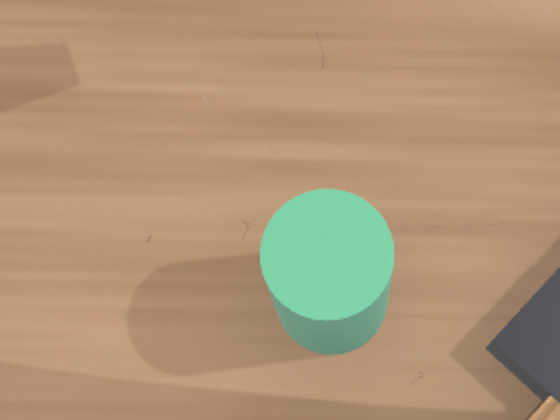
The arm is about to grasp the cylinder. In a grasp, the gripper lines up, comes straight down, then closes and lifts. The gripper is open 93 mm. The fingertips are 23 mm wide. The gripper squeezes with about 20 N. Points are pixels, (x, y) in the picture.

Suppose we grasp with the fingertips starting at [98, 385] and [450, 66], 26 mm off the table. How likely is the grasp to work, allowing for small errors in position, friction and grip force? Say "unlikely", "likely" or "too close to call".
too close to call
